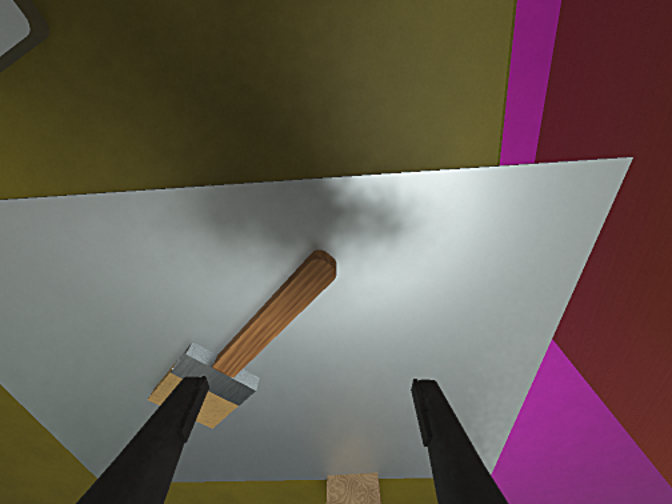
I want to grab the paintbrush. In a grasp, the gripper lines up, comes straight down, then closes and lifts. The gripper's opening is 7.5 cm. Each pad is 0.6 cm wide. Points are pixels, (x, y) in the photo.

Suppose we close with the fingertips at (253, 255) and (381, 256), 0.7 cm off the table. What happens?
It slips out as the fingers close.
